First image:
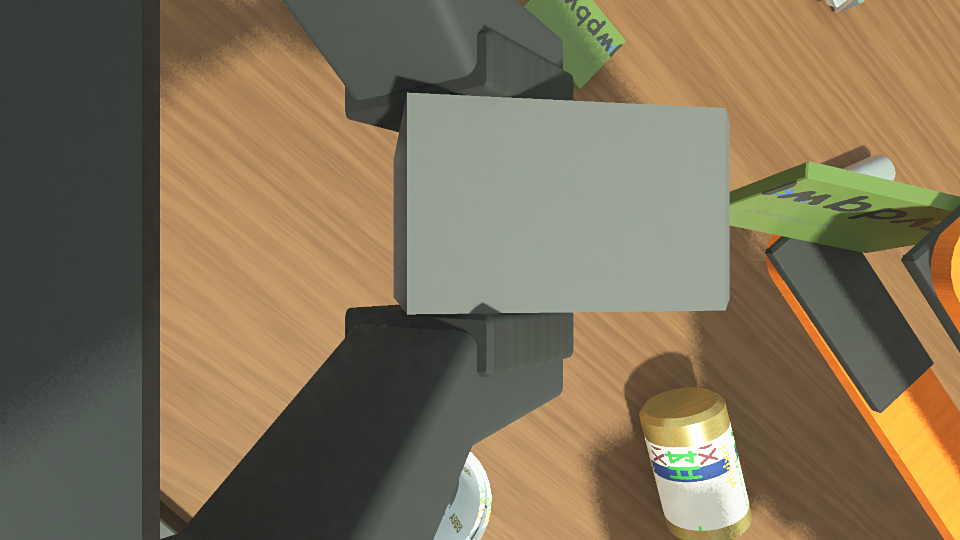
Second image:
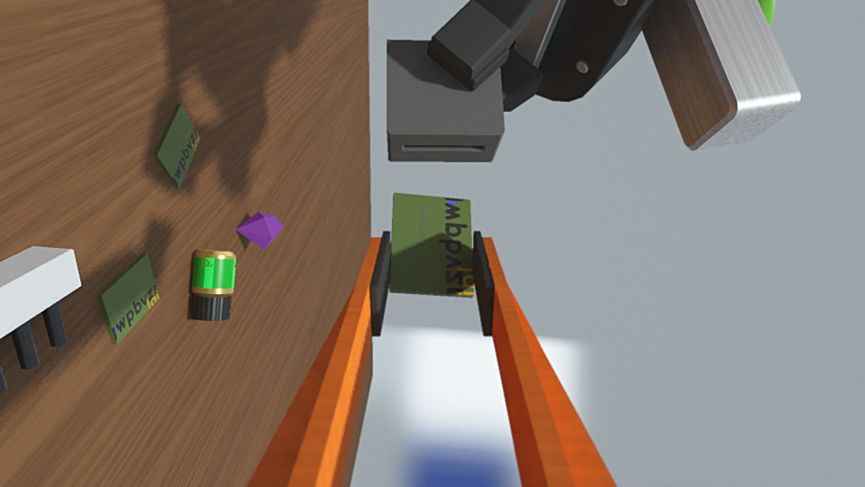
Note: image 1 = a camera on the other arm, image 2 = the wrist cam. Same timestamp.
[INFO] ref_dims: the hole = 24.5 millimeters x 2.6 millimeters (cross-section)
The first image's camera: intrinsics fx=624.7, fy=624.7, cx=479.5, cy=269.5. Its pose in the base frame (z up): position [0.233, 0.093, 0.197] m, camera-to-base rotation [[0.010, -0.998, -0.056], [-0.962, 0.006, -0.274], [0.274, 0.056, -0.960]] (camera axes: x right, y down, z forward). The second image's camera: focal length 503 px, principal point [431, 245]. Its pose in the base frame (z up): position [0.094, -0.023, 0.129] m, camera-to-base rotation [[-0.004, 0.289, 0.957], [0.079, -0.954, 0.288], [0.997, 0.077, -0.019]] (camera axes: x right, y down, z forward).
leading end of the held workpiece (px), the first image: [742, 193]
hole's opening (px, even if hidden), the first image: [656, 227]
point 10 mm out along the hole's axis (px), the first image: [728, 228]
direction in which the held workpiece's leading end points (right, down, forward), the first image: [-0.96, -0.17, -0.20]
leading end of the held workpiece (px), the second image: [432, 197]
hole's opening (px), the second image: [443, 148]
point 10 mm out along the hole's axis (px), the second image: [444, 177]
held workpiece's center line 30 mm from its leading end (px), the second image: [432, 287]
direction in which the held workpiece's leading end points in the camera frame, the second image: [0.00, -0.90, 0.45]
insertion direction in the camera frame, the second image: [-0.03, -0.96, 0.29]
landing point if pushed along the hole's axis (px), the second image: [430, 155]
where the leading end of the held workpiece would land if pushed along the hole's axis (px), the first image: [643, 190]

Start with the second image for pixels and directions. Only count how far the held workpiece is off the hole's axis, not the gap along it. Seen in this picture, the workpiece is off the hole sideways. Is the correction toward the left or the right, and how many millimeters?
Toward the right, 4.2 mm

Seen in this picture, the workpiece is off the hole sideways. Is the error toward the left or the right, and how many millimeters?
Toward the left, 4.2 mm

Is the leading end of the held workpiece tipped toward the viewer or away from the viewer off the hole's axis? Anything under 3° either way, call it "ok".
away

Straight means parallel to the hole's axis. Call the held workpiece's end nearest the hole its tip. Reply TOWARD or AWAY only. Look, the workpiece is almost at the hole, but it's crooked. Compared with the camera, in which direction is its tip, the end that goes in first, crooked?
AWAY

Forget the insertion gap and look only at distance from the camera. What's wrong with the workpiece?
Too far from the camera.

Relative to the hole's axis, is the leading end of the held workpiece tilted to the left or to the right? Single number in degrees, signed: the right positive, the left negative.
1

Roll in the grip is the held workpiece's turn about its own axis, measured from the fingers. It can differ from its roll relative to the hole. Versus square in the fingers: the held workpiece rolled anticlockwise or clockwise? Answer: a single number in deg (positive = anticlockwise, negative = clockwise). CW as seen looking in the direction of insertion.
-10

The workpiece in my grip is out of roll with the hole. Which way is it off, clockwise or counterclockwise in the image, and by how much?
Clockwise, by 7°.

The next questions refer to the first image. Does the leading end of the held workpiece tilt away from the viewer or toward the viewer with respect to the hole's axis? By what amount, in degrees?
toward, 1°
